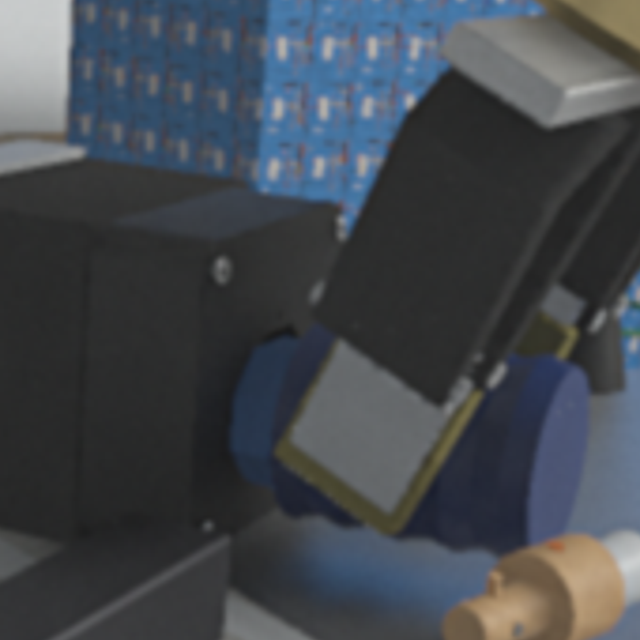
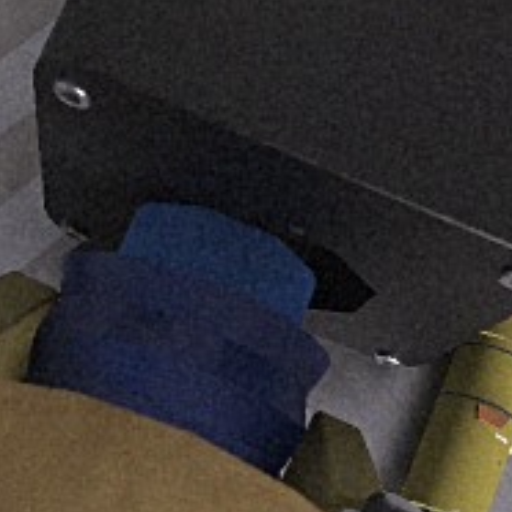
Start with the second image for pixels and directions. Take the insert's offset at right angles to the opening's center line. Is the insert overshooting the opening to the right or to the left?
left

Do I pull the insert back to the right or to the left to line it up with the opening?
right
